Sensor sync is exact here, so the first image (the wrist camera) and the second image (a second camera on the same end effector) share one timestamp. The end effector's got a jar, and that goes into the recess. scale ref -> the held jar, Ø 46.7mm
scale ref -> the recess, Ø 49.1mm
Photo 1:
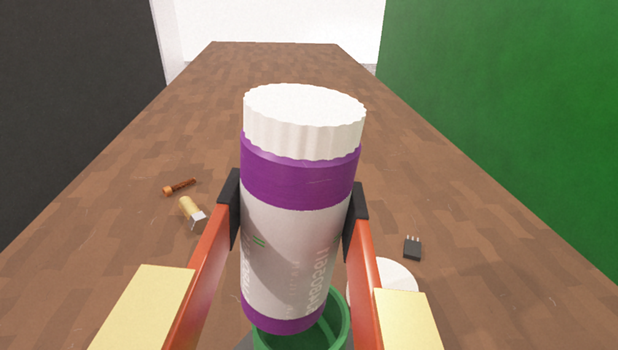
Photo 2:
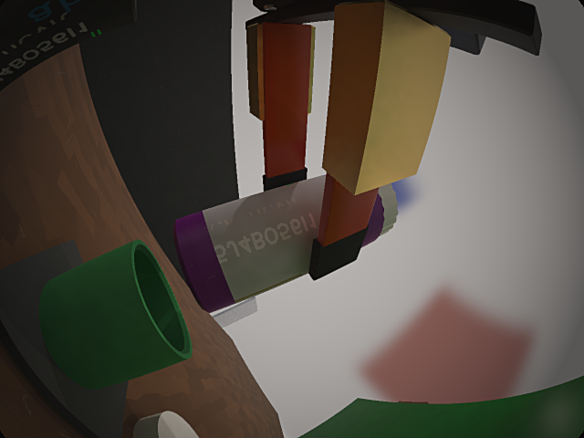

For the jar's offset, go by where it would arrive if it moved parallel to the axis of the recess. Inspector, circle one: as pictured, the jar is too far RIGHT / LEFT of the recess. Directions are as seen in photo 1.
Left
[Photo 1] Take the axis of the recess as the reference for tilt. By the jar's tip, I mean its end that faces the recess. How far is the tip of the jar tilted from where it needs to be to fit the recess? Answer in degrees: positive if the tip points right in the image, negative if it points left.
-4.7°
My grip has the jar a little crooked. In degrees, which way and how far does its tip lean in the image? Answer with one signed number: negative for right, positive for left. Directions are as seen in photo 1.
4.7°
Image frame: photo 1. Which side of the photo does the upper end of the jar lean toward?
The right.
